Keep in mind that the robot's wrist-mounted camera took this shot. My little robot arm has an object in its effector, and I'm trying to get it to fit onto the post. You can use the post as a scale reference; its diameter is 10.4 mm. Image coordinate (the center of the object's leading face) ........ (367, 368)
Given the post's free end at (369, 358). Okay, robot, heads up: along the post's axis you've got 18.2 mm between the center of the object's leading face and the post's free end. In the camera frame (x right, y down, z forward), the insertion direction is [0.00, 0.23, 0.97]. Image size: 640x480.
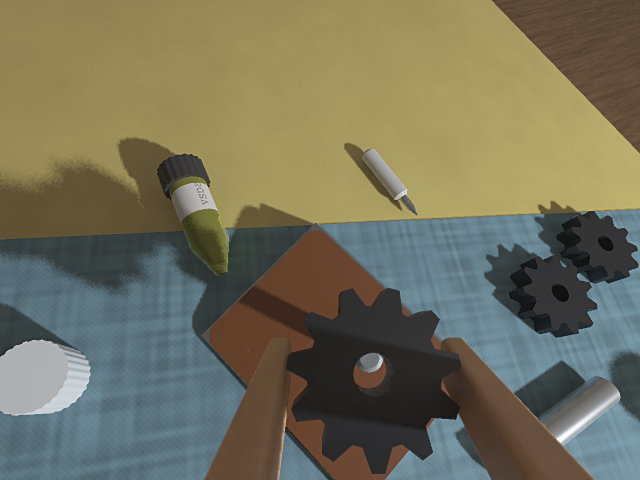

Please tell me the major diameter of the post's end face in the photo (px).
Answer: 20 px

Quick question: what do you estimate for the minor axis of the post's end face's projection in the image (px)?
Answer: 19 px

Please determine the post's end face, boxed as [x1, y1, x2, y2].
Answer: [360, 348, 379, 368]

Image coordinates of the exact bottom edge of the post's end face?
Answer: (369, 368)

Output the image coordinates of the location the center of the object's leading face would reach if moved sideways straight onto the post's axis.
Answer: (377, 363)

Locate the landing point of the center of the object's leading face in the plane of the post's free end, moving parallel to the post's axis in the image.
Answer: (361, 362)

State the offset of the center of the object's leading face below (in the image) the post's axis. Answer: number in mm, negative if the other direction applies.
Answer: +2

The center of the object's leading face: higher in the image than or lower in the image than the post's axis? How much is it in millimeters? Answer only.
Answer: Lower, 2 mm

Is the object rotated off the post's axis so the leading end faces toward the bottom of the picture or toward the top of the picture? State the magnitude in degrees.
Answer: 0.0°

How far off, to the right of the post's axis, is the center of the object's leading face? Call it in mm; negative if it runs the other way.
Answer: -3
